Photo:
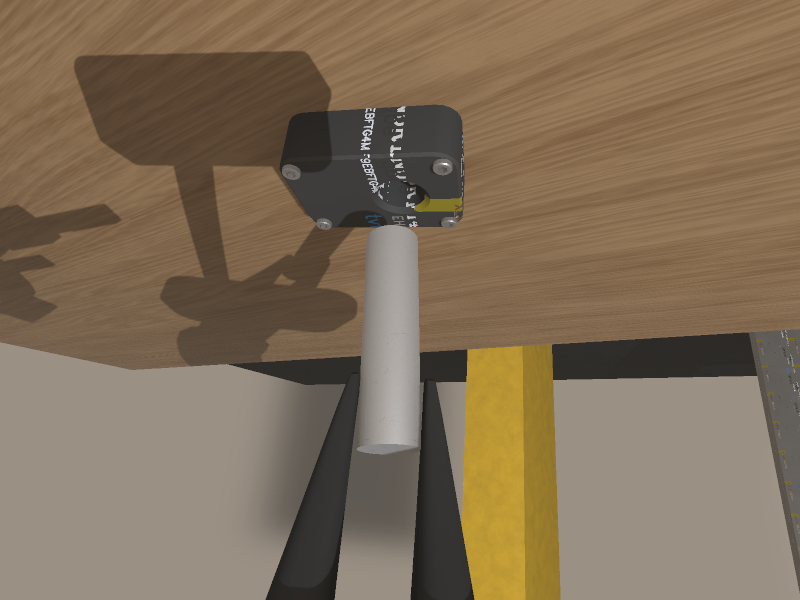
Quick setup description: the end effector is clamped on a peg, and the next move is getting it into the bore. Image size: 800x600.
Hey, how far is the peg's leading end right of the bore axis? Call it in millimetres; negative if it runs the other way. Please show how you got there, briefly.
Leading end at (392, 240), bore at (401, 198)
Gap along the axis ≈ 21.1 mm
Pushed straight in, it lands at (397, 188)
Its miss has a component of 4.4 px left
Scale that way ≈ 2.73 px/mm
Offset = 4.4 / 2.73 = 1.6 mm
Final answer: -1.6

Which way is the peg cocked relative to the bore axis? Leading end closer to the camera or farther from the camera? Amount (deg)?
farther, 8 degrees

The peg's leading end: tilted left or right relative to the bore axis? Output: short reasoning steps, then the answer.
Leading end at (392, 240)
50 mm back along its center line: (390, 382)
If it were straight, that would be at (377, 386)
The difference has a component of 12.1 px right
At about 3.36 px/mm, that's 12.1 / 3.36 = 3.6 mm
Its tail end leans asin(3.6 / 50) = 4° that way, so its leading end points left
Final answer: left

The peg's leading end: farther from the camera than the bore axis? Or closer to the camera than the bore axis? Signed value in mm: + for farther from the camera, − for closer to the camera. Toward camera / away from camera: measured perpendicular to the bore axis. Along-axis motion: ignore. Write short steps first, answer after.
Leading end at (392, 240), bore at (401, 198)
Gap along the axis ≈ 21.1 mm
Pushed straight in, it lands at (397, 188)
Its miss has a component of 9.5 px closer to the camera
Scale that way ≈ 1.55 px/mm
Offset = 9.5 / 1.55 = 6.1 mm
Final answer: -6.1
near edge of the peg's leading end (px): (393, 225)
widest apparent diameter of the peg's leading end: 51 px
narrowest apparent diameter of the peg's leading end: 30 px
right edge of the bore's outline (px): (424, 200)
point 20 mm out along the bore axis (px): (396, 246)
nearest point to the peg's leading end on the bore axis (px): (396, 249)
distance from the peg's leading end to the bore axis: 6.3 mm
